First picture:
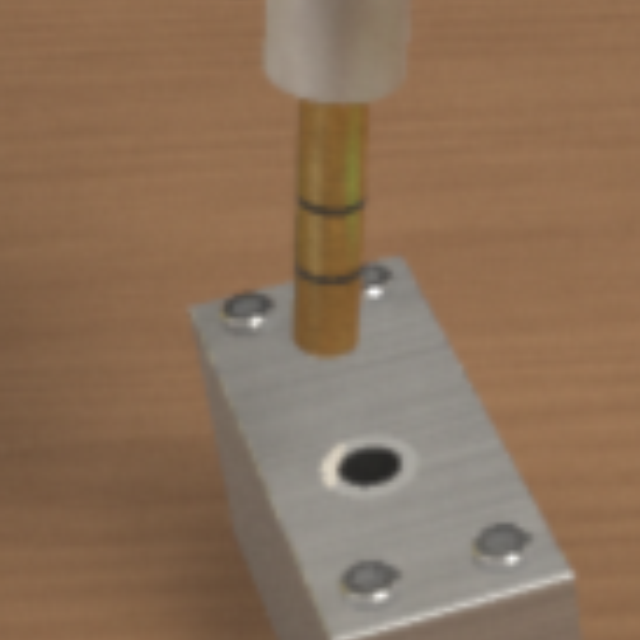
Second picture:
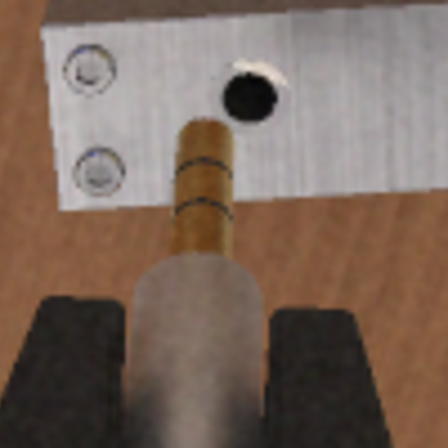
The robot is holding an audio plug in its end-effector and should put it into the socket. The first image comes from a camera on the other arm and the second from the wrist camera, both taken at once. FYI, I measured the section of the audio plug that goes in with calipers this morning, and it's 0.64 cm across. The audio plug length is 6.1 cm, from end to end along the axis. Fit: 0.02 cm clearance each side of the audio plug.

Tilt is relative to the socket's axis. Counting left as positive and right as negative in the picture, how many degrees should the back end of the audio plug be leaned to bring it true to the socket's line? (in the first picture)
9.6°

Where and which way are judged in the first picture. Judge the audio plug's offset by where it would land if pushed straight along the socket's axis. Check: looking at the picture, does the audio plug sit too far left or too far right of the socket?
Too far left

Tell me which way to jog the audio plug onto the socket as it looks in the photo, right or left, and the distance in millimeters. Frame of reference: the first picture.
Right, 2.3 millimeters

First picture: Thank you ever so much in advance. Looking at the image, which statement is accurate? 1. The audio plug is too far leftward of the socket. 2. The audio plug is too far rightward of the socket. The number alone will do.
1

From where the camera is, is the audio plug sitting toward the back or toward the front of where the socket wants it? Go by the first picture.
front
